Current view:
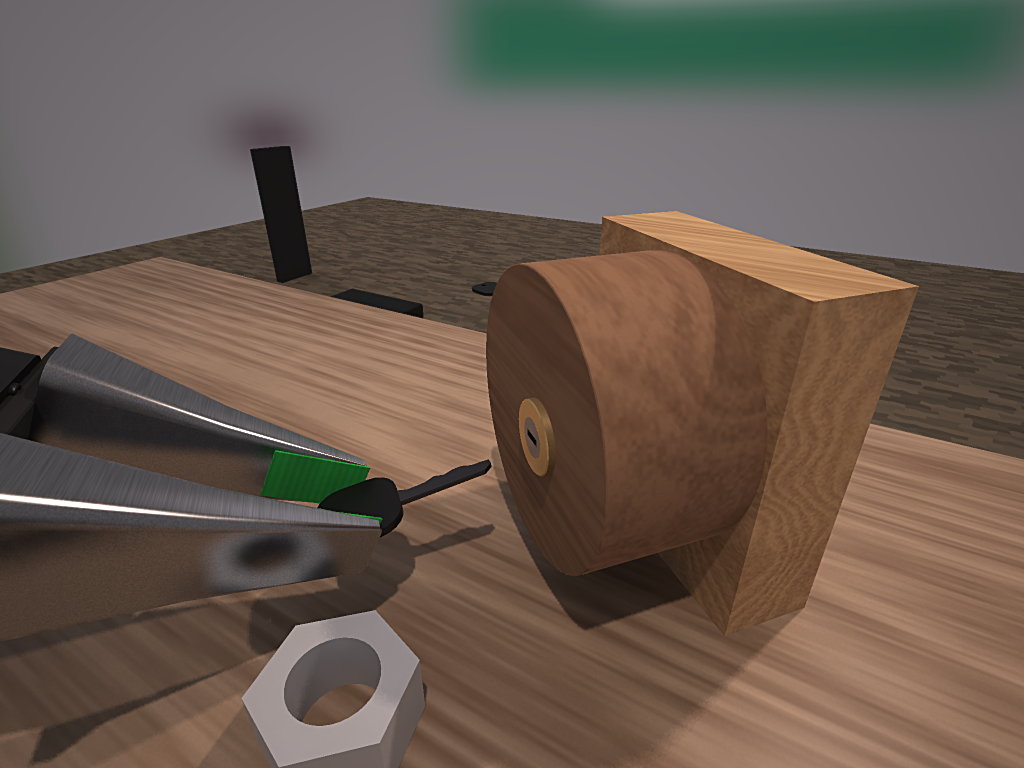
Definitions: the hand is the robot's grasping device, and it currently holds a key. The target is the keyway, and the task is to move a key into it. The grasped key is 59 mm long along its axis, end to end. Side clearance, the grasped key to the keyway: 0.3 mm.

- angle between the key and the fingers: 36°
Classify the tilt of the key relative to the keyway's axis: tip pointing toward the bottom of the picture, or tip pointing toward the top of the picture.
up
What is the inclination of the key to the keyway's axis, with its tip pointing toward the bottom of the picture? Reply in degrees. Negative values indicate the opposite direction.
-9
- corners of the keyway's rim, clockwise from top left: x=527, y=428, x=536, y=440, x=536, y=447, x=527, y=434
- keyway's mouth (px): x=532, y=437
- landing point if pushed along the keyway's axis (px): x=514, y=457
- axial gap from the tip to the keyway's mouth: 8.7 mm
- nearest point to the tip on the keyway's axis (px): x=505, y=443
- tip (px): x=490, y=462
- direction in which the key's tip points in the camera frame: [0.92, -0.32, 0.22]
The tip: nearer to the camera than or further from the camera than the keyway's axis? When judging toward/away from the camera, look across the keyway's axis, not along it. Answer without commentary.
further
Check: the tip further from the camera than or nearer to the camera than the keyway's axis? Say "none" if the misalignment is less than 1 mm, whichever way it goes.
further
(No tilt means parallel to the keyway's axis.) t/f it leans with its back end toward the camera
false
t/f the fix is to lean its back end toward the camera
true
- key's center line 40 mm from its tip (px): x=376, y=505
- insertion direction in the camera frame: [0.94, -0.16, 0.30]
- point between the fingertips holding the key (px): x=367, y=512
